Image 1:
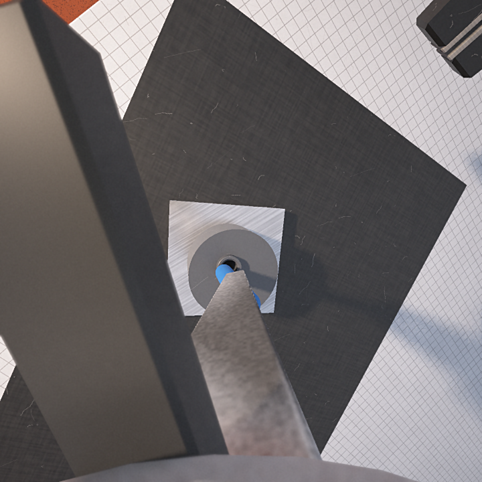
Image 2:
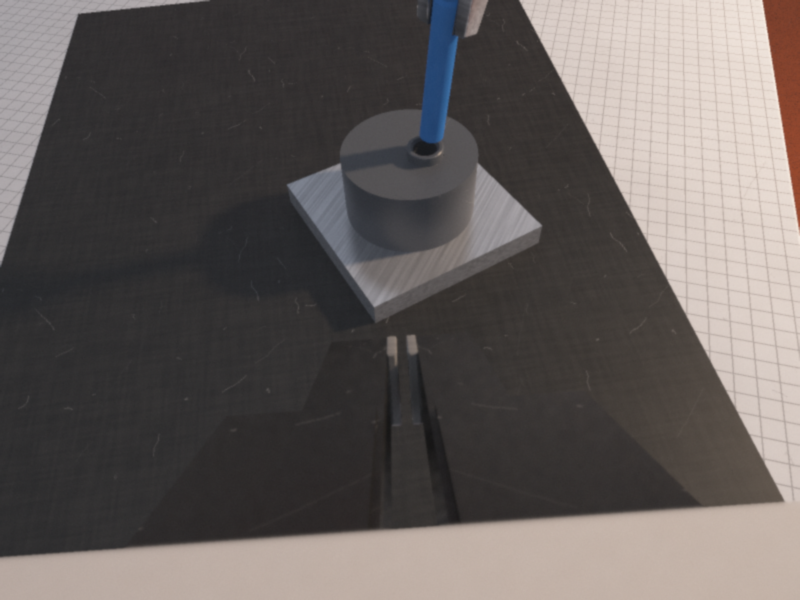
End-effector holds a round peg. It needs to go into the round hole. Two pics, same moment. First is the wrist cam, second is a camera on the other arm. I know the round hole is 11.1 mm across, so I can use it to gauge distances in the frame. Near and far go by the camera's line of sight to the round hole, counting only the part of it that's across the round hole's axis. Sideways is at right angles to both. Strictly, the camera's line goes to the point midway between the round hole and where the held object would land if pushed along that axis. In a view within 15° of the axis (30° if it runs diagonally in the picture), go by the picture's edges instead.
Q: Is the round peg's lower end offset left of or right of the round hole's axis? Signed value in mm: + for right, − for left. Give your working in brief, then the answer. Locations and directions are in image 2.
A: Tip at (431, 136), round hole at (424, 146)
Gap along the axis ≈ 2.2 mm
Pushed straight in, it lands at (431, 140)
Its miss has a component of 6.1 px right
Scale that way ≈ 2.2 px/mm
Offset = 6.1 / 2.2 = 2.8 mm
So: 2.8
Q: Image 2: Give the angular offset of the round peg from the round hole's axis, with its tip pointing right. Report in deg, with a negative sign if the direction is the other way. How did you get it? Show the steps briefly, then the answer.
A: Tip at (431, 136)
50 mm back along its center line: (443, 39)
If it were straight, that would be at (432, 33)
The difference has a component of 10.8 px right
At about 2.57 px/mm, that's 10.8 / 2.57 = 4.2 mm
Its back end leans asin(4.2 / 50) = 5° that way, so its tip points left
So: -5
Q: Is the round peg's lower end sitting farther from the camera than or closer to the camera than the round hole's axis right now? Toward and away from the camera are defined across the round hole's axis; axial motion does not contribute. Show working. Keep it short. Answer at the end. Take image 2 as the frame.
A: Image 2: tip at (431, 136), round hole at (424, 146)
Image 1: tip at (223, 272), round hole at (229, 268)
Let g be the gap along the axis, d the offset away from image 2's camera, and s the offset to the right in image 2
s ≈ 2.8 mm
In image 2 it looks 4.3 mm out along the axis: 0.78 g + 0.63 d = 4.3
In image 1 it looks -4.8 mm across the axis (right is positive): -0.93 d - 0.37 s = -4.8
Solving: g = 2.2 mm, d = 4.0 mm
So: farther
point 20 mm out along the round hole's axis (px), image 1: (236, 278)
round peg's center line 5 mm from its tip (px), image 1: (224, 273)
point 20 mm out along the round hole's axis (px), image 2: (425, 109)
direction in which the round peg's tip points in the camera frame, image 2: [-0.05, 0.54, 0.84]
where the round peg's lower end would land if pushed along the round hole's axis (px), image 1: (222, 271)
